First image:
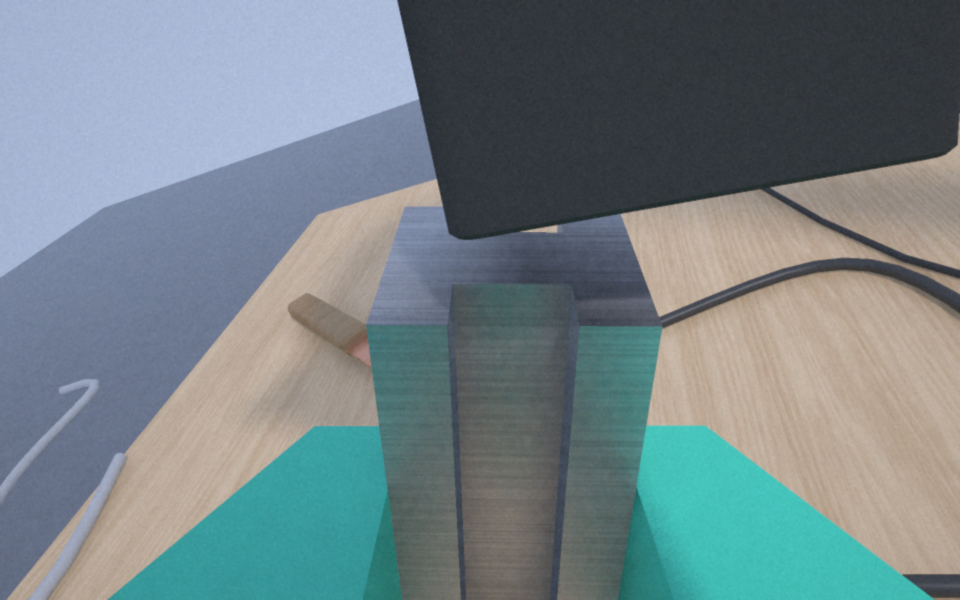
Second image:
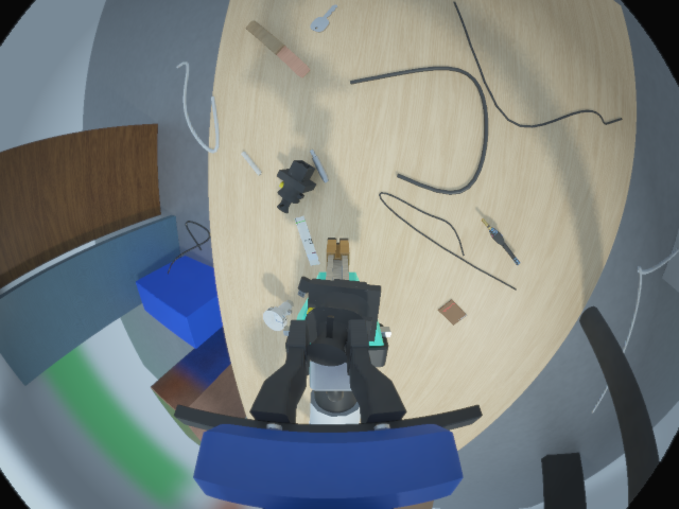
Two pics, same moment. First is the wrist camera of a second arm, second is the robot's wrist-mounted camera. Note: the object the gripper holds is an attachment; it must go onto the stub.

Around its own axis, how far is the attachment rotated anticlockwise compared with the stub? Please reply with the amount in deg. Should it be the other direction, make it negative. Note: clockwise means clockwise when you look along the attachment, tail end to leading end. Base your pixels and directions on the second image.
0

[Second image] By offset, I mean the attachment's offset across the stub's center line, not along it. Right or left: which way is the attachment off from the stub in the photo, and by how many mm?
Right, 8 mm

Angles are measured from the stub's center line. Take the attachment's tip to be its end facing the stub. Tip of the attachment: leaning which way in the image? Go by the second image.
Right

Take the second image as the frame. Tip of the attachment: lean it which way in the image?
Left

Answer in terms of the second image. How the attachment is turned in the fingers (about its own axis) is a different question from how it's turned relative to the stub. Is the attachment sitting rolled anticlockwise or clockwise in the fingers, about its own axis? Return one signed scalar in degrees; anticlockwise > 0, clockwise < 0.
-2

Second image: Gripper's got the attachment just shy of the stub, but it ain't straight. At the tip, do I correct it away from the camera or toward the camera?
Toward

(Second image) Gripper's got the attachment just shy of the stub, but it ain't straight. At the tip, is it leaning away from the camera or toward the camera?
Away
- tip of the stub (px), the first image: (511, 256)
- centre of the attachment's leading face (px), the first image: (649, 161)
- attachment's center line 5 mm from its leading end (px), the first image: (640, 77)
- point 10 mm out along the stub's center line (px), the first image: (513, 104)
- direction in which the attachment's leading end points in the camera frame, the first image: [0.20, 0.92, 0.34]
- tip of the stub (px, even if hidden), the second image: (337, 291)
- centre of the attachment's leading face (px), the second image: (349, 296)
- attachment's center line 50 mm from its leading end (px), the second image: (334, 332)
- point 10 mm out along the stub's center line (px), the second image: (337, 299)
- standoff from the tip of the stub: 0.006 m
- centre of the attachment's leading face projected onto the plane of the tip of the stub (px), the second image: (349, 291)
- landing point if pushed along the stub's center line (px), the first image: (637, 253)
